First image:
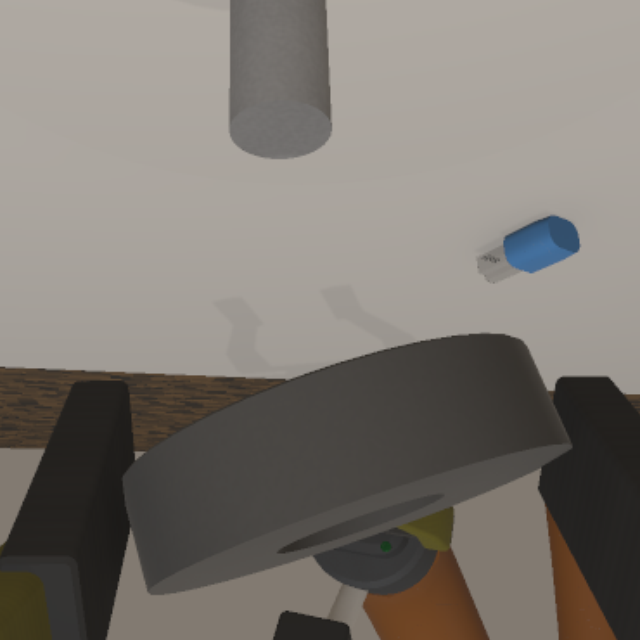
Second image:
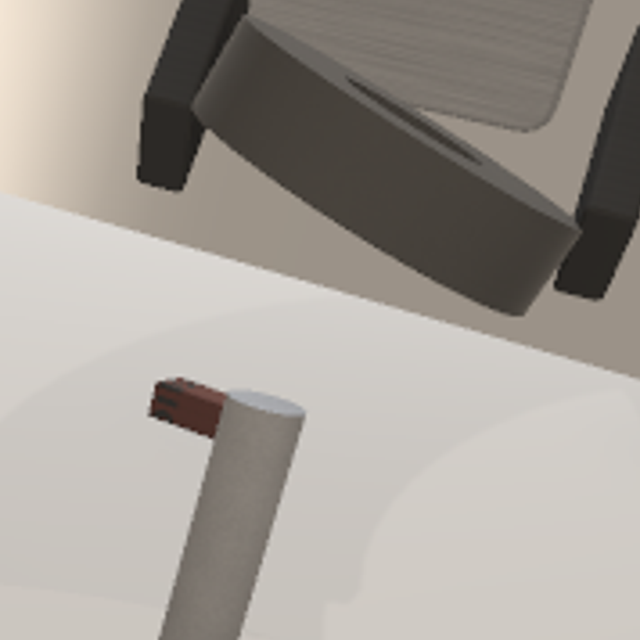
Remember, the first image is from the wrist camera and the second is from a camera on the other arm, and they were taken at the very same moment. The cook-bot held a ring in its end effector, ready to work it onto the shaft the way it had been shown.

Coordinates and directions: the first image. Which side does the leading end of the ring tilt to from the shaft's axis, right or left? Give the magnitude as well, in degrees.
17 deg left
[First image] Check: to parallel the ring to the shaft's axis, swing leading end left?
no
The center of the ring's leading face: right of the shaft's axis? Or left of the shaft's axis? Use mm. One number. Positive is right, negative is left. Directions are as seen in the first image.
4.6
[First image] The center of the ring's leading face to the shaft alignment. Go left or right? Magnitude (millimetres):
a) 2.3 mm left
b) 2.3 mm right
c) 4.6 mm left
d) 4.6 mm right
c
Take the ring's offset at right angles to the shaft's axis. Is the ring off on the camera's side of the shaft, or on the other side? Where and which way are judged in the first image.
the other side
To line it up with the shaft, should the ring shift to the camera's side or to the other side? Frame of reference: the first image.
the camera's side
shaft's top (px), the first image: (280, 131)
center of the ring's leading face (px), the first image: (325, 425)
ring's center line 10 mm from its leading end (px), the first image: (351, 498)
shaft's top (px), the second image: (266, 402)
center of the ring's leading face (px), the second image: (357, 209)
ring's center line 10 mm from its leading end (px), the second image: (399, 144)
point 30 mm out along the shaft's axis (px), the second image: (323, 206)
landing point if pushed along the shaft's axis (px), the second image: (290, 435)
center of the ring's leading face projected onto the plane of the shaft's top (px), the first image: (317, 204)
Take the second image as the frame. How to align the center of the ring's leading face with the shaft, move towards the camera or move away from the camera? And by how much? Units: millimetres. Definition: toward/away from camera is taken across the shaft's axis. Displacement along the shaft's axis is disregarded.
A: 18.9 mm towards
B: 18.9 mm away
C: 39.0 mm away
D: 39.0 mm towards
B
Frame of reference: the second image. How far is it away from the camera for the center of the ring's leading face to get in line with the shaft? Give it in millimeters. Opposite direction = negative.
18.9
